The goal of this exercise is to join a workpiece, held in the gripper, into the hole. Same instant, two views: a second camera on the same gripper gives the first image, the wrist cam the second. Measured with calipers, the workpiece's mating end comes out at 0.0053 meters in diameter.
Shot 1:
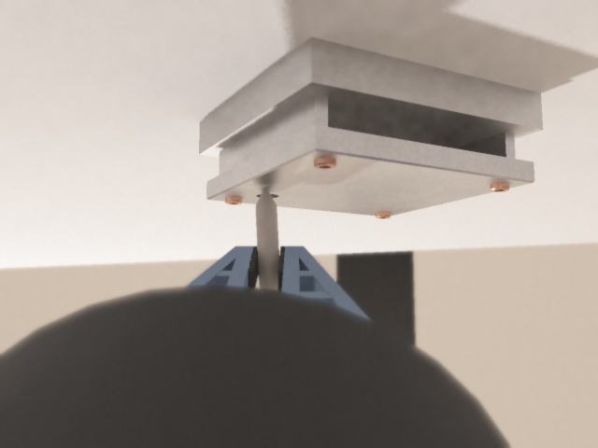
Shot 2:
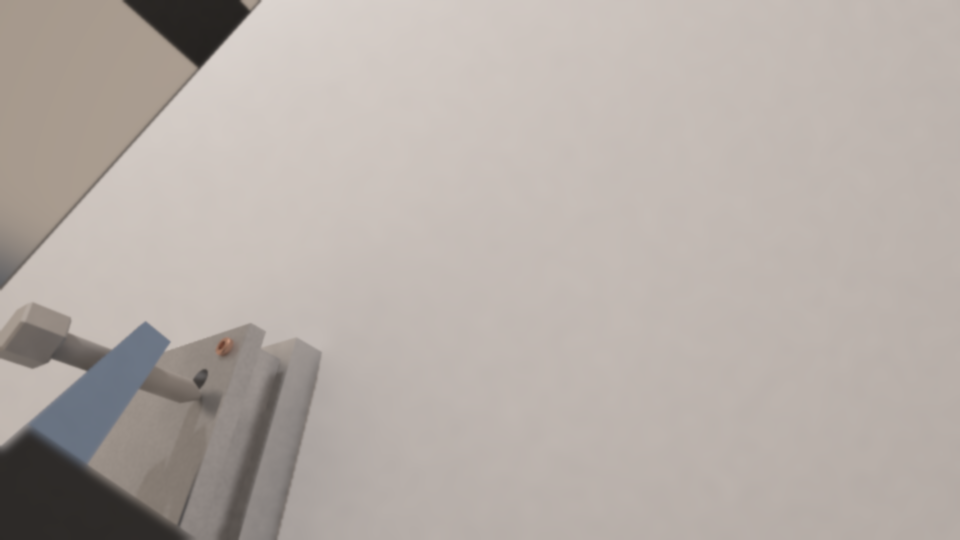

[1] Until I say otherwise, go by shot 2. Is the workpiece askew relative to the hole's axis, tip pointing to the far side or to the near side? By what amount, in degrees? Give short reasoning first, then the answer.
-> If it were straight, the workpiece would be seen about 63° from end-on
It's seen about 65° from end-on
Its back end leans 65 - 63 = 2° to the far side, so its tip points to the near side
So: 2 degrees to the near side

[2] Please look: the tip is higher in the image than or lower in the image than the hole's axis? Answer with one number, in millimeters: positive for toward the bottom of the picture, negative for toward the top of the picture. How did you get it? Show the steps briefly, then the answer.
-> Tip at [198, 396], hole at [199, 380]
Gap along the axis ≈ 0.2 mm
Pushed straight in, it lands at [199, 396]
Its miss has a component of 14.6 px toward the bottom of the picture
Scale that way ≈ 4.83 px/mm
Offset = 14.6 / 4.83 = 3.0 mm
So: +3.0

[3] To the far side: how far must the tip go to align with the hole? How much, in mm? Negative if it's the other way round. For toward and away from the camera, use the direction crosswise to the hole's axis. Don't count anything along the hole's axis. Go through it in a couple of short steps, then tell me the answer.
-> Shot 2: tip at [198, 396], hole at [199, 380]
Shot 1: tip at [265, 192], hole at [267, 196]
Let g be the gap along the axis, d the offset away from shot 2's camera, and s the offset downward in shot 2
s ≈ 3.0 mm
In shot 2 it looks -1.7 mm out along the axis: 0.89 g + 0.45 d - 0.01 s = -1.7
In shot 1 it looks -0.5 mm across the axis (right is positive): 0.68 d + 0.74 s = -0.5
Solving: g = 0.1 mm, d = -4.0 mm
So: +4.0

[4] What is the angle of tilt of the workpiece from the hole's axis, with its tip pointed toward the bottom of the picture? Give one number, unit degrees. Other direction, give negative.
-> -2
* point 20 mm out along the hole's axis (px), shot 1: [267, 274]
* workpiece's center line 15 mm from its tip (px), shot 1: [268, 253]
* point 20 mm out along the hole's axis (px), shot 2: [113, 343]
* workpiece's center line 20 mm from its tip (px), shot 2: [106, 362]
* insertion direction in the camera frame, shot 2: [0.52, 0.52, 0.67]
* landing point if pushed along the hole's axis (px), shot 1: [265, 192]

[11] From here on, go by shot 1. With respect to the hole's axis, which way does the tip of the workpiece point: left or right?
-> left

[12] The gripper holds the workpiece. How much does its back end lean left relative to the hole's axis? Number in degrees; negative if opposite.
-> -3
